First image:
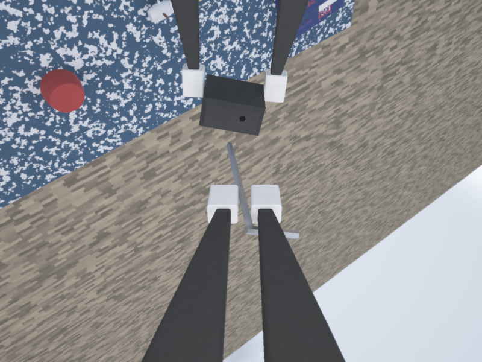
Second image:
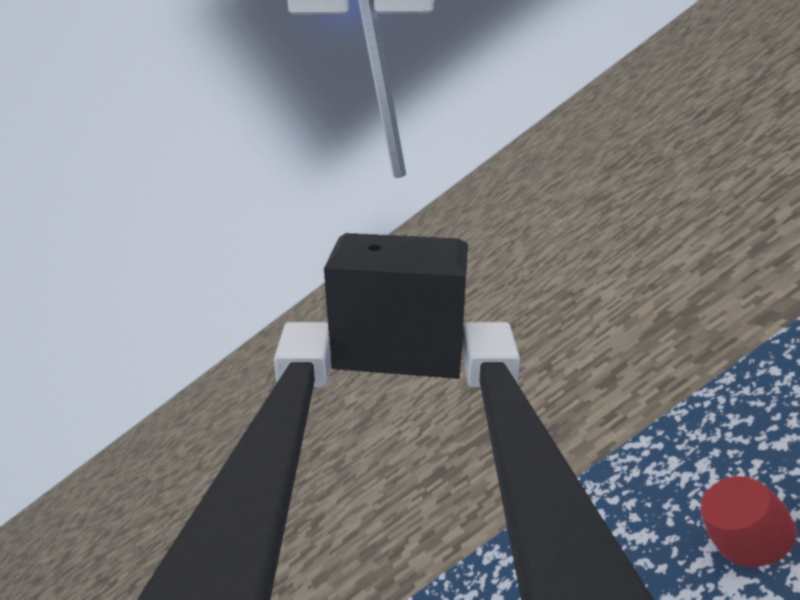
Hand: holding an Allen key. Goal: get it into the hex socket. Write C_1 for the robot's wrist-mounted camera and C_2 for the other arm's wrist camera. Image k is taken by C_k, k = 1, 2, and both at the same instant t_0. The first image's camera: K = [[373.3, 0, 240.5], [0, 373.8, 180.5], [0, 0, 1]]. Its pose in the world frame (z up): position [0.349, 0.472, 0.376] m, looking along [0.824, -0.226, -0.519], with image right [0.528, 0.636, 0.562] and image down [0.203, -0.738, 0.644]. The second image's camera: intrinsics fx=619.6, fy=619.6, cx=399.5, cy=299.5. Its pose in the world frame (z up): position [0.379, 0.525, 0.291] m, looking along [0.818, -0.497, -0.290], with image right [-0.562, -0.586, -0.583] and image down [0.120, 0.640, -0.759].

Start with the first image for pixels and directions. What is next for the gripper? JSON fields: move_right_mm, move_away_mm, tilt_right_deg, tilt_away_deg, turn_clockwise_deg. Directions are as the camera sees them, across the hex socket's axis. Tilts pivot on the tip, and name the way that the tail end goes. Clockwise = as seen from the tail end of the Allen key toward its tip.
{"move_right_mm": 5.7, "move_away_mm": -6.0, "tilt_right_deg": -10, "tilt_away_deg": -2, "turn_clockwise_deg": -7}

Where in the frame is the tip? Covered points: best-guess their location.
[229, 144]

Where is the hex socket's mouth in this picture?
[242, 118]

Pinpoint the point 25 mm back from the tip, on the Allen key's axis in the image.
[237, 179]

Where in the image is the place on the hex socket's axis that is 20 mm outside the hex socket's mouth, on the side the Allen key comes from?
[242, 141]

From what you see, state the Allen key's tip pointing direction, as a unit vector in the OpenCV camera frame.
[-0.17, -0.64, 0.75]

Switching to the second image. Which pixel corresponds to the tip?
[399, 176]

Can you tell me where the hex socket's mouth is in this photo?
[374, 247]

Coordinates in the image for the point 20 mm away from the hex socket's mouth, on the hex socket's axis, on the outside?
[372, 158]

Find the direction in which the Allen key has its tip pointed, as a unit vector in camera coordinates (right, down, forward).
[0.18, 0.85, 0.49]

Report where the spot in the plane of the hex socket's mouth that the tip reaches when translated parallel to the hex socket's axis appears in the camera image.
[400, 235]

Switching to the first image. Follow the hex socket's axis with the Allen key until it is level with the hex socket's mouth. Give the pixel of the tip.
[230, 129]
